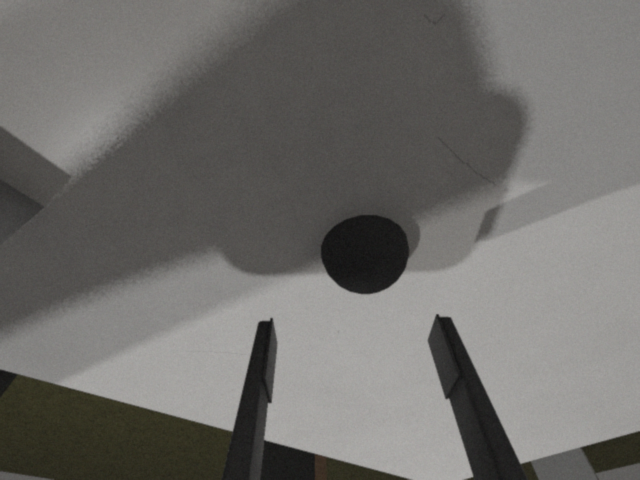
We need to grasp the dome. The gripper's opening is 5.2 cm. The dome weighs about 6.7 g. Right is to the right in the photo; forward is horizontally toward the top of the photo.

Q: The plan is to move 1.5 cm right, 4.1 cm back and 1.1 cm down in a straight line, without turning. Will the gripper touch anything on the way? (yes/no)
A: no
